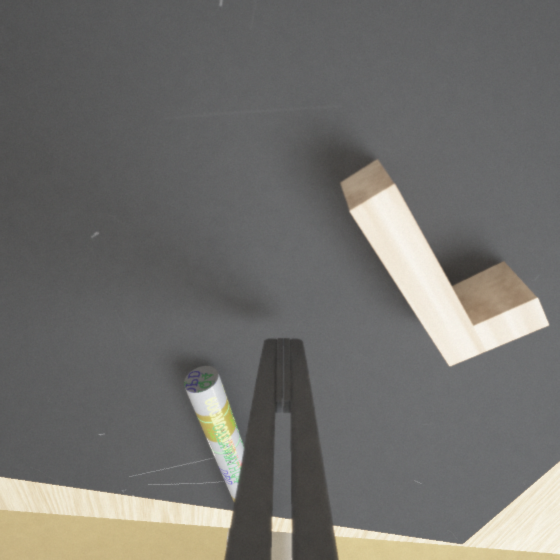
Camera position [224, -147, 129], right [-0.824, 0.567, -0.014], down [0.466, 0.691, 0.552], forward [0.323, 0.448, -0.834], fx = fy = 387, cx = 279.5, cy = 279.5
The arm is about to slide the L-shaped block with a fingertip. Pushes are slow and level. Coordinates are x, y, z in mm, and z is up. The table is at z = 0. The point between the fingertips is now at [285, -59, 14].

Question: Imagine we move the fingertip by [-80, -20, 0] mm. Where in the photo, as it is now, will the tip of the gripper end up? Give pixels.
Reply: [458, 198]

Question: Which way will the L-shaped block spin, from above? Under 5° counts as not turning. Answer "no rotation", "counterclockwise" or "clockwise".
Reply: clockwise

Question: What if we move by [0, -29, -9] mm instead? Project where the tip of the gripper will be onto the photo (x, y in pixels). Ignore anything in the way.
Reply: [242, 282]

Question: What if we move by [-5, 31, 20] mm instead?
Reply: [338, 422]

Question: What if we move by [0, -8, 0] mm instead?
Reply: [272, 331]

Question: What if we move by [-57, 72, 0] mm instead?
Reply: [482, 391]
